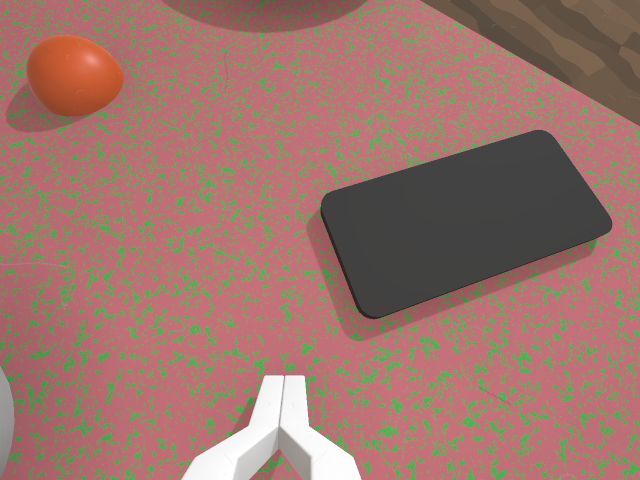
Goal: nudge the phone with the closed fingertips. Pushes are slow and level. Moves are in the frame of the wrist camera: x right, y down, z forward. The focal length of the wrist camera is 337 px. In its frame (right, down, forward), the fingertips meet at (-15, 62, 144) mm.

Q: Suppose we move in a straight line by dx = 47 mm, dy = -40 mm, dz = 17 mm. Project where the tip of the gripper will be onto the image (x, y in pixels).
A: (387, 286)

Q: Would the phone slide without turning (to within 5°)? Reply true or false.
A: true

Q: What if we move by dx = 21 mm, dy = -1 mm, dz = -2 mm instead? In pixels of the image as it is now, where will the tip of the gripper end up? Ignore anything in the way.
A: (334, 385)

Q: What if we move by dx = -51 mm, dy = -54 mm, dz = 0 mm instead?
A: (164, 260)
